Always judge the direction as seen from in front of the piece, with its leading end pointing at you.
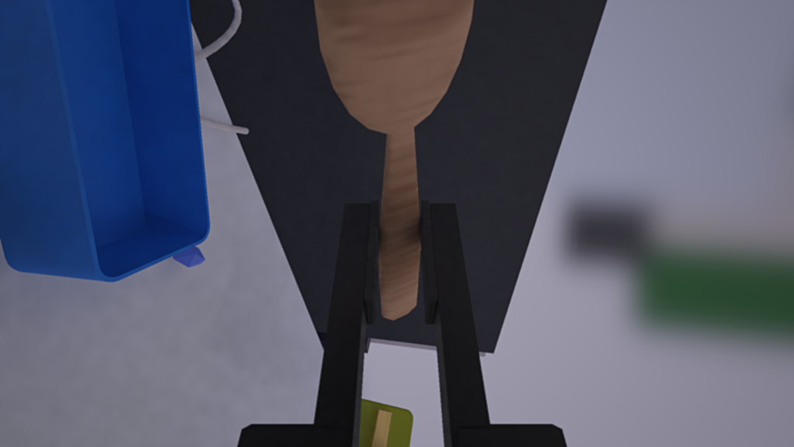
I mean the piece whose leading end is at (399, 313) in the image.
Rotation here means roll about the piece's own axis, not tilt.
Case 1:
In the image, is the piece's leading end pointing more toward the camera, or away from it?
Away
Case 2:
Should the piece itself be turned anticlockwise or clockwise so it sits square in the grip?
Anticlockwise
